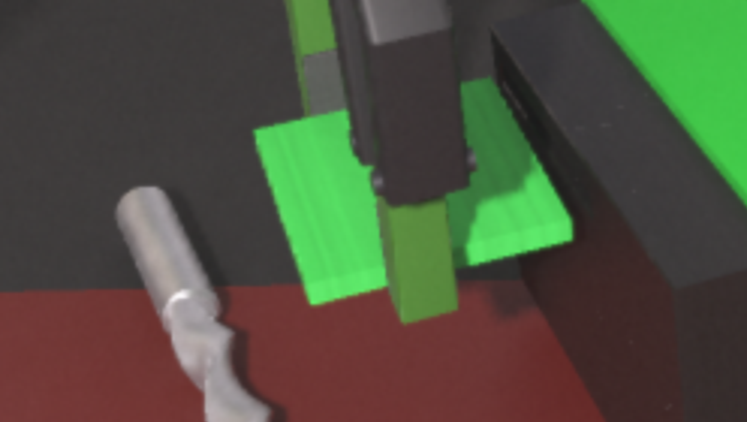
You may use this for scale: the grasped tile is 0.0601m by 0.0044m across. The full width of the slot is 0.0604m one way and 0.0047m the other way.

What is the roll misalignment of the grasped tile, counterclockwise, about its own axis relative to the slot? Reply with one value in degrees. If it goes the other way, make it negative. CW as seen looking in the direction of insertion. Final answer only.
-1
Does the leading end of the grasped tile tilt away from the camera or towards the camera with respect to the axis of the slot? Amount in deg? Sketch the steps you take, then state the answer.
If it were straight, the grasped tile would be seen about 78° from end-on
It's seen about 80° from end-on
Its rear end leans 80 - 78 = 2° away from the camera, so its leading end points towards the camera
Answer: Towards, 2°
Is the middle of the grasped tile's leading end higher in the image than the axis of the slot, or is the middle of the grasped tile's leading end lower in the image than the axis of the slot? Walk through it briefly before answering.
Leading end at (529, 153), slot at (543, 136)
Gap along the axis ≈ 5.0 mm
Pushed straight in, it lands at (554, 147)
Its miss has a component of 13.7 px down in the image
Scale that way ≈ 5.12 px/mm
Offset = 13.7 / 5.12 = 2.7 mm
Answer: Lower
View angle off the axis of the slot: 78°
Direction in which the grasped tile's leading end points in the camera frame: [0.93, -0.19, 0.32]
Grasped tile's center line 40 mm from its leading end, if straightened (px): (325, 205)
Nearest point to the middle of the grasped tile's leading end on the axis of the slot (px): (519, 142)
